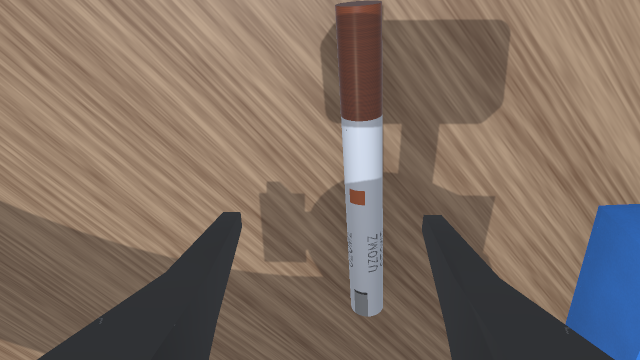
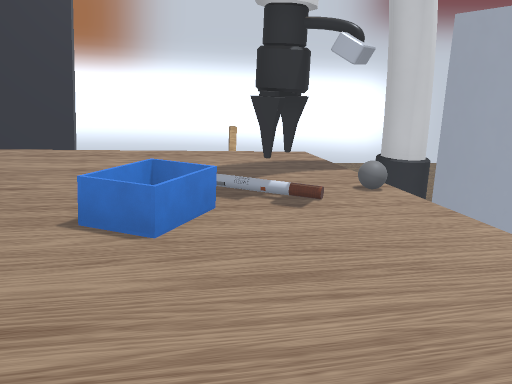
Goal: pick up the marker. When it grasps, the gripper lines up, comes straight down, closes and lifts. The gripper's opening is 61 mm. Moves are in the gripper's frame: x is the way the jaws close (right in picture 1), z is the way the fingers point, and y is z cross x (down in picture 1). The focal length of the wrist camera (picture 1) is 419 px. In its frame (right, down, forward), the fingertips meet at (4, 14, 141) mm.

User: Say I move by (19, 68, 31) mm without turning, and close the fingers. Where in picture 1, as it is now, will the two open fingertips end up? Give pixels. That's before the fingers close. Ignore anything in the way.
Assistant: (306, 302) and (434, 305)

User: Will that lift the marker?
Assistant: No.

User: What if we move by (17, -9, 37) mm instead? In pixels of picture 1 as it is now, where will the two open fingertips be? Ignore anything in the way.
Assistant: (299, 149) and (451, 151)

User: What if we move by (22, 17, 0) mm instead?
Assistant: (307, 259) and (480, 262)

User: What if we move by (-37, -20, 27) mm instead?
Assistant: (153, 133) and (316, 134)

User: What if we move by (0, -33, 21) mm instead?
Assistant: (244, 104) and (422, 106)

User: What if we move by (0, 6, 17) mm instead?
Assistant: (251, 207) and (412, 209)

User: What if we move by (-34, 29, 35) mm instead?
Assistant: (187, 228) and (324, 230)
